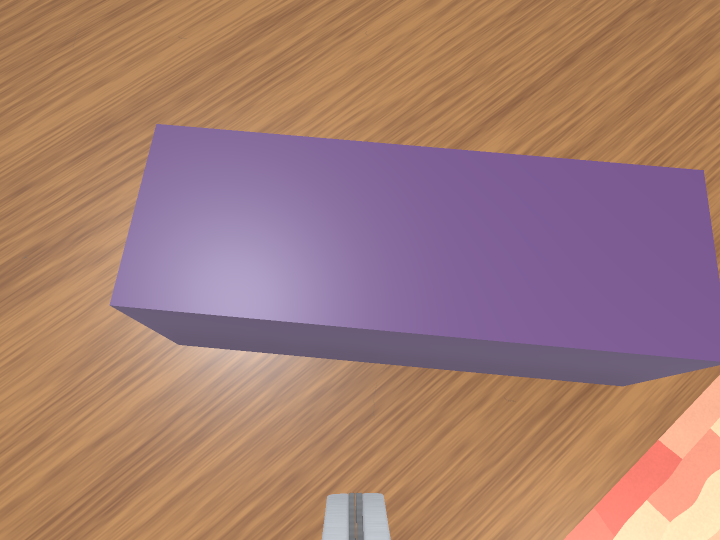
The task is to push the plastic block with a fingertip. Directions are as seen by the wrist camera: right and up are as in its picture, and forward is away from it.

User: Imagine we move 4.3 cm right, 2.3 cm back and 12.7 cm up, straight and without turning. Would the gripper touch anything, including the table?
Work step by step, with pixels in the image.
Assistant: Path of the gripper's tip: (355, 499) to (537, 9)
Height above the table: 1.5 cm to 7.8 cm
After 4.6 cm, a finger hits the plastic block at (437, 344).
Answer: Yes
